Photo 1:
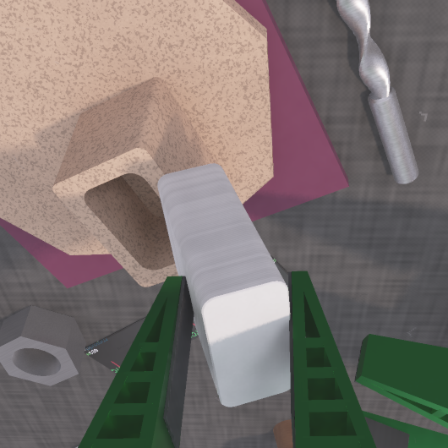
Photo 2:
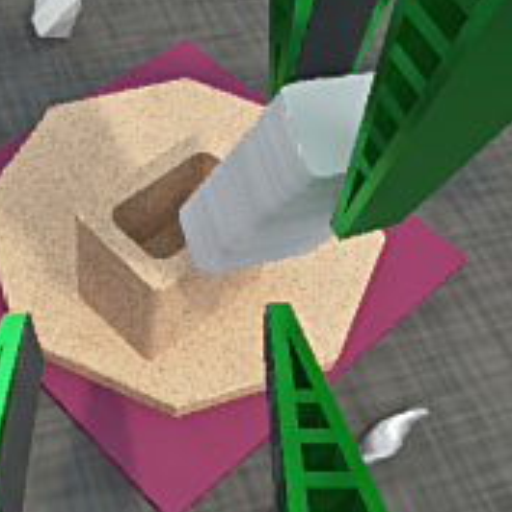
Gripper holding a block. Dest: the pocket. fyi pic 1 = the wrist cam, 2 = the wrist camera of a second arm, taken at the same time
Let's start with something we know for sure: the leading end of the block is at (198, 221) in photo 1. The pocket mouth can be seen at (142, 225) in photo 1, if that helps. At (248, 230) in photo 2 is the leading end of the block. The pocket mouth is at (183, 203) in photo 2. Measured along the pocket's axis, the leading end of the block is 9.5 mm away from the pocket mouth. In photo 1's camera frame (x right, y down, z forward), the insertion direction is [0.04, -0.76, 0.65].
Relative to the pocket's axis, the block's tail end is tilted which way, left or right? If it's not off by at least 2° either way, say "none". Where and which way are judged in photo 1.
Right

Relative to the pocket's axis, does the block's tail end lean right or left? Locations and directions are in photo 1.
Right

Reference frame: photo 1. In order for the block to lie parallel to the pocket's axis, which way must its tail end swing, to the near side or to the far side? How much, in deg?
Far side, 13°

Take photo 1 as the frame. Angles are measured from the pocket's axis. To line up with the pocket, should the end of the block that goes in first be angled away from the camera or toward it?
toward

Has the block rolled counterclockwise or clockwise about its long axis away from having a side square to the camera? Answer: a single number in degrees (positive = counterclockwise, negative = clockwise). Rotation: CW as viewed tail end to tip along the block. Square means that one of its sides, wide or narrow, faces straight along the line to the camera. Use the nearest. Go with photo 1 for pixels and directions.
-10

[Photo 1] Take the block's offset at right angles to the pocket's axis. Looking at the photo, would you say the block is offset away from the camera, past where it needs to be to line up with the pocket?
No

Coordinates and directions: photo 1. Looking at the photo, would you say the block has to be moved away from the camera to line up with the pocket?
Yes

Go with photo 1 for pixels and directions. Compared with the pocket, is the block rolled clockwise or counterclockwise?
Clockwise

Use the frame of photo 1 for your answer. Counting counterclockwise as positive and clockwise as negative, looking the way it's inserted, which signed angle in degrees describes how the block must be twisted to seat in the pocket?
22°
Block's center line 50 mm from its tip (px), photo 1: (244, 331)
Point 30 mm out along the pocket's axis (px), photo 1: (128, 295)
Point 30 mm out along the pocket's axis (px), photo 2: (195, 123)
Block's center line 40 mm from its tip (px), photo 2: (327, 158)
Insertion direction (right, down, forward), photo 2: [-0.06, 0.48, 0.87]
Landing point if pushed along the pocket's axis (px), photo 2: (242, 252)
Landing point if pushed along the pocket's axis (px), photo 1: (201, 201)

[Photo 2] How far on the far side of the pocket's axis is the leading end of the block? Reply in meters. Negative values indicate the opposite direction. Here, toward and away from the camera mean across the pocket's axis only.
-0.0123

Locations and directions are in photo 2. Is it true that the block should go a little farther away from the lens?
Yes
